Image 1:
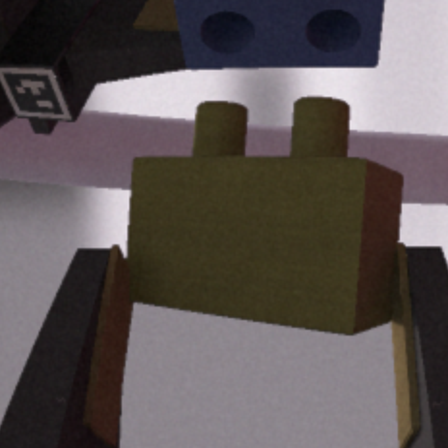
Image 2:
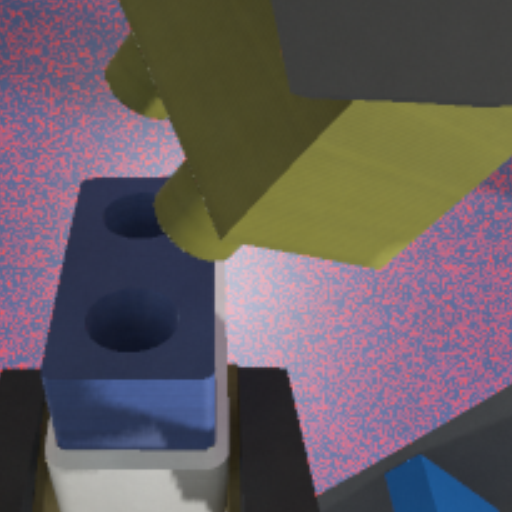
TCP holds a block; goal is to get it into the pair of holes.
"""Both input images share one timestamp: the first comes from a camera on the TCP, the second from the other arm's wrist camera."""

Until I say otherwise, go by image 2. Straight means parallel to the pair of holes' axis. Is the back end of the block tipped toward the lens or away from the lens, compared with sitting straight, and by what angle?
Toward the lens, 9°
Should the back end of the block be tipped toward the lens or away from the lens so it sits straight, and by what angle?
Away from the lens, 9°
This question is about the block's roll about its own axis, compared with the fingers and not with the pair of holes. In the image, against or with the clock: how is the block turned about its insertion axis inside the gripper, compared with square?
against the clock
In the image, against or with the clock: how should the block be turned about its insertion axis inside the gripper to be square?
with the clock
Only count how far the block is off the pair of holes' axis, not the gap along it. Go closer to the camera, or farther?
Farther.
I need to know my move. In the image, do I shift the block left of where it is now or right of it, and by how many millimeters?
Left of it, 3.3 mm
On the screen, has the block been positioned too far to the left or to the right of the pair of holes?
It has been positioned too far to the right.
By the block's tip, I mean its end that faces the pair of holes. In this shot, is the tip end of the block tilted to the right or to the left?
It's tilted to the left.
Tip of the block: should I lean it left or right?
Right.
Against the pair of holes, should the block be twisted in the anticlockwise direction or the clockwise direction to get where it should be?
clockwise
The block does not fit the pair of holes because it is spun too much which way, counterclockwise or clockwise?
counterclockwise
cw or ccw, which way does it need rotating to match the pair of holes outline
cw
